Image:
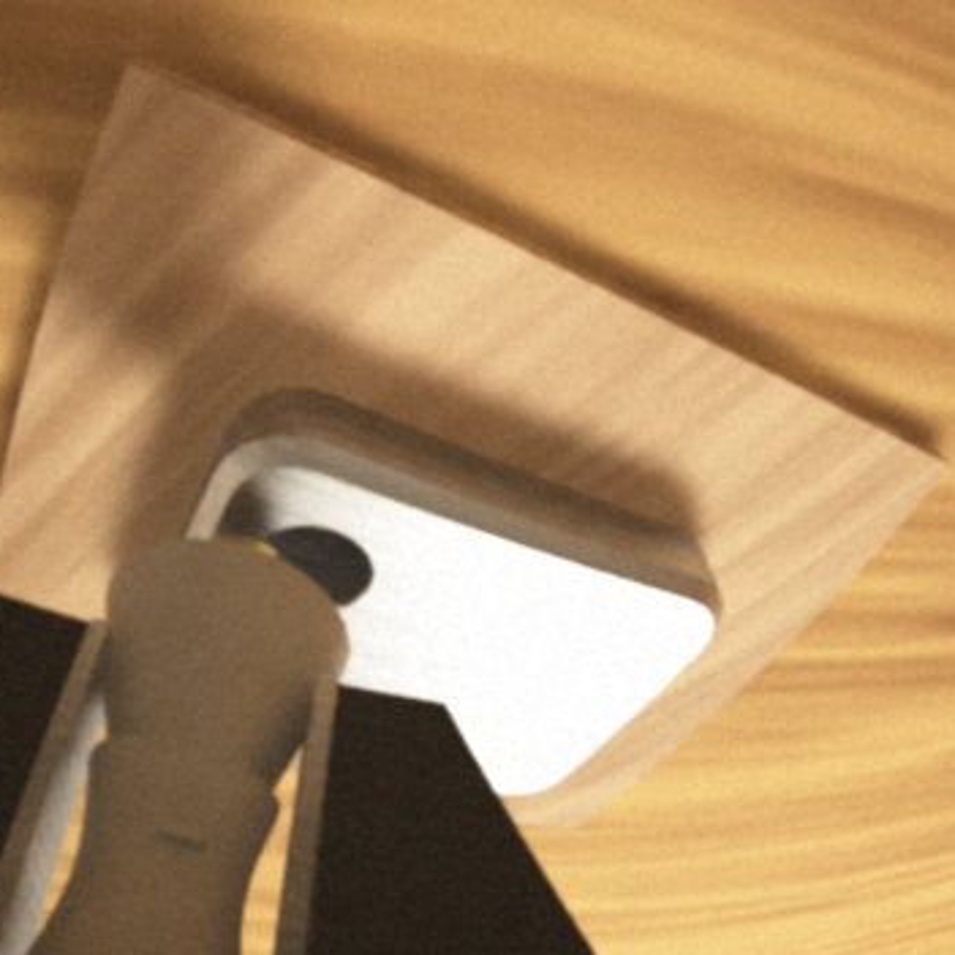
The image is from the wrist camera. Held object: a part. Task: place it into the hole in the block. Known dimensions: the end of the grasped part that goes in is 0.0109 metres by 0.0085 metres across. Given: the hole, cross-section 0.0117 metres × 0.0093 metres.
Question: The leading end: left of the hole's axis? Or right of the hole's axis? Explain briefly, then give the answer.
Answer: Leading end at [241, 578], hole at [312, 570]
Gap along the axis ≈ 3.4 mm
Pushed straight in, it lands at [246, 553]
Its miss has a component of 67.8 px left
Scale that way ≈ 10.39 px/mm
Offset = 67.8 / 10.39 = 6.5 mm
Final answer: Left
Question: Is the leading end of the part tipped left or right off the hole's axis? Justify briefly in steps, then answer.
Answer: Leading end at [241, 578]
30 mm back along its center line: [166, 855]
If it were straight, that would be at [189, 873]
The difference has a component of 23.3 px left
At about 14.76 px/mm, that's 23.3 / 14.76 = 1.6 mm
Its tail end leans asin(1.6 / 30) = 3° that way, so its leading end points right
Final answer: Right
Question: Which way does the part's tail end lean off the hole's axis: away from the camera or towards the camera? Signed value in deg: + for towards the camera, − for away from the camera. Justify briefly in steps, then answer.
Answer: If it were straight, the part would be seen about 47° from end-on
It's seen about 43° from end-on
Its tail end leans 47 - 43 = 4° towards the camera, so its leading end points away from the camera
Final answer: 4
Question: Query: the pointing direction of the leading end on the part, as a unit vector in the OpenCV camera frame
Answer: [-0.03, -0.36, 0.93]
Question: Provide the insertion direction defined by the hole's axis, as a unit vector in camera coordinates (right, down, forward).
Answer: [-0.06, -0.44, 0.90]
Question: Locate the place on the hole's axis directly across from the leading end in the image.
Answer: [309, 596]
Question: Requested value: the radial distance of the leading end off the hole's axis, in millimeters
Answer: 6.6 mm
